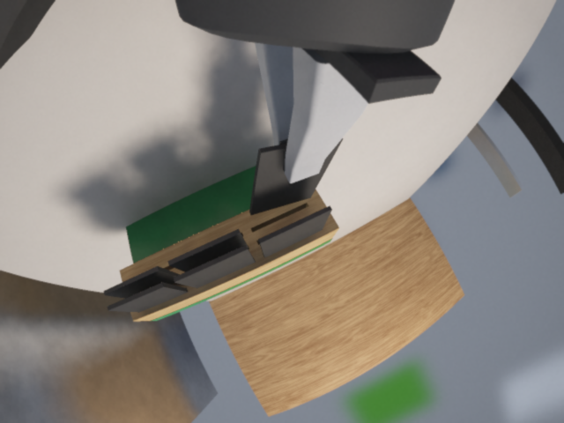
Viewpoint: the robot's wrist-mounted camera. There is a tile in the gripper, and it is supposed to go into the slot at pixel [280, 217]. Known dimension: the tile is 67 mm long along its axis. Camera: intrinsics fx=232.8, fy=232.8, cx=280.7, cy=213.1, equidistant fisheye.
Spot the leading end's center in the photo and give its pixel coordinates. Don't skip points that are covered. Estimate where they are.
(281, 204)
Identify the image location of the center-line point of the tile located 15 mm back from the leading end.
(285, 194)
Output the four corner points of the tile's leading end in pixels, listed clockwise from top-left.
(249, 212), (308, 194), (310, 198), (250, 215)
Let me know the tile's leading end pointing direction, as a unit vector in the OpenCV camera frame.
[-0.18, 0.46, 0.87]
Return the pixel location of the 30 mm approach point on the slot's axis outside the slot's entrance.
(280, 201)
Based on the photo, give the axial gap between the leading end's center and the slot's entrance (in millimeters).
13.4
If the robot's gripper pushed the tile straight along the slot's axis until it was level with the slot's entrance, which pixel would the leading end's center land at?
(281, 211)
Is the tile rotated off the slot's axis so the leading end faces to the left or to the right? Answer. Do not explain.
Left
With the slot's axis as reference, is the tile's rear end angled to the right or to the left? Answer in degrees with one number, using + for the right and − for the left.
11
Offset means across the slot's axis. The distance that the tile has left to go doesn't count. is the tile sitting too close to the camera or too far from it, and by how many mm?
too far from the camera, 4.8 mm
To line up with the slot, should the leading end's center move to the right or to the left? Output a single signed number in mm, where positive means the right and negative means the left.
-0.8
